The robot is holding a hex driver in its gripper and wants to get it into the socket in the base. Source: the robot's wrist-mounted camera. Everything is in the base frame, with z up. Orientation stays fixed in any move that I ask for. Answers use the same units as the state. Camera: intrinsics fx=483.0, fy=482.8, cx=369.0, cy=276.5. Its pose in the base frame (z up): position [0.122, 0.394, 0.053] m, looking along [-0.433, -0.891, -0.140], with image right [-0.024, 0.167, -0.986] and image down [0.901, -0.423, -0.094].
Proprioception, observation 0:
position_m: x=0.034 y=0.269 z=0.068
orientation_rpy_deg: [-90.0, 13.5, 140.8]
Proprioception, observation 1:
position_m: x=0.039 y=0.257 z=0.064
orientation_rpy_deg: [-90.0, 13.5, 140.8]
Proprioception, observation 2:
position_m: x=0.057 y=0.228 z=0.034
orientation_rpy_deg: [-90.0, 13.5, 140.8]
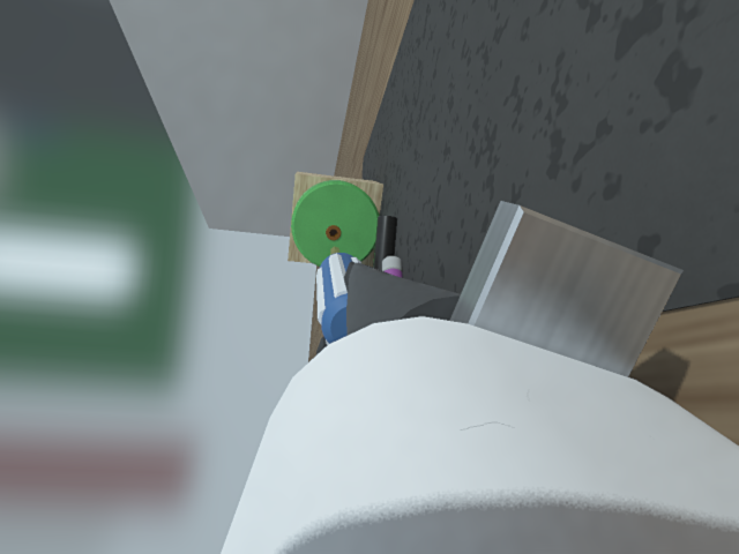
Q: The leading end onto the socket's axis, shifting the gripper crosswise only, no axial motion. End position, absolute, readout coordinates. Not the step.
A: x=0.054 y=0.231 z=0.034
